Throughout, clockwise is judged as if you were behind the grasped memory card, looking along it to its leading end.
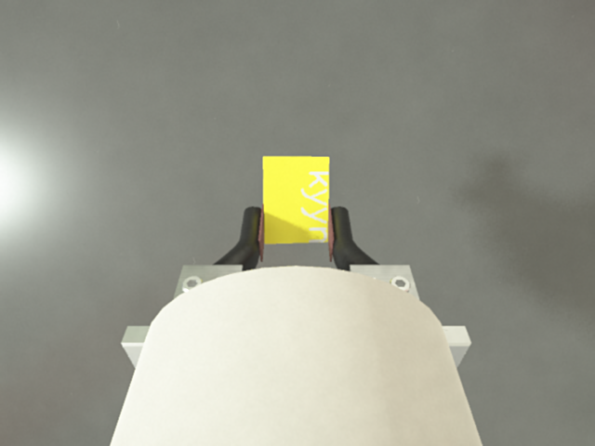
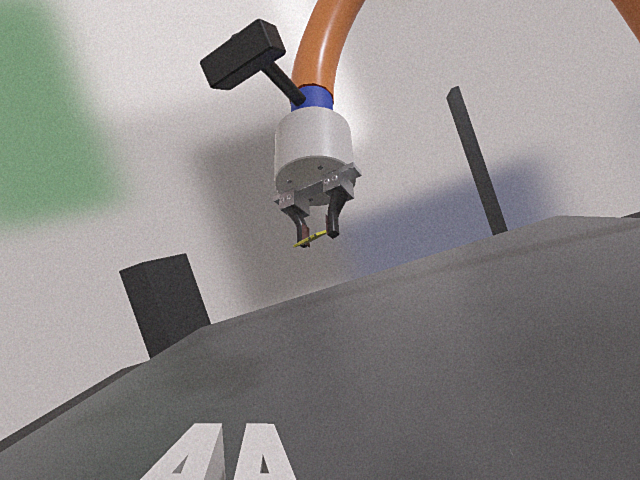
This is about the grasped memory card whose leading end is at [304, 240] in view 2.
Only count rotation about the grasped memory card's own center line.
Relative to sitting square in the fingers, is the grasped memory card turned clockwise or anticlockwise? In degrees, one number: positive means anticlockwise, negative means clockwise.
-8
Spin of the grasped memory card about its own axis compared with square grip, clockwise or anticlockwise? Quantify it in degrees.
Clockwise, 8°
